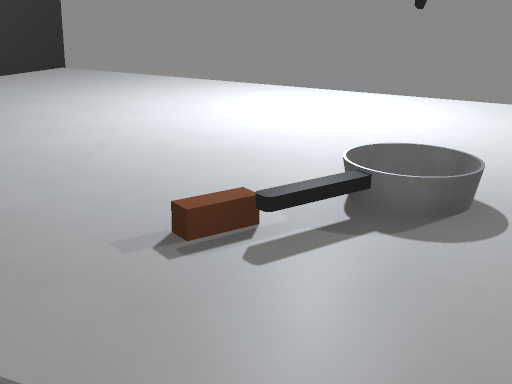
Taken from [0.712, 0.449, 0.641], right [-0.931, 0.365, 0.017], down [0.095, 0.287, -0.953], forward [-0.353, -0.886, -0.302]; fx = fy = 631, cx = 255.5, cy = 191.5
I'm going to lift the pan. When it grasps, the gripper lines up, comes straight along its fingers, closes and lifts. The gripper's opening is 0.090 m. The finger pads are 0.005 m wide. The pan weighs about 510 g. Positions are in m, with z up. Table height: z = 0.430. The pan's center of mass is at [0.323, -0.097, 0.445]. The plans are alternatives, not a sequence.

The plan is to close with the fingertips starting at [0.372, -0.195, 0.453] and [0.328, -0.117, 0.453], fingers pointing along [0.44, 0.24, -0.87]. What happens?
It swings in the fingers, since they grip too far from its center of mass.

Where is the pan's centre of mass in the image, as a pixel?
[403, 185]

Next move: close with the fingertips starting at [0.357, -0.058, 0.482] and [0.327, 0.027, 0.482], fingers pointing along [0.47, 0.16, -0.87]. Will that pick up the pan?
No.
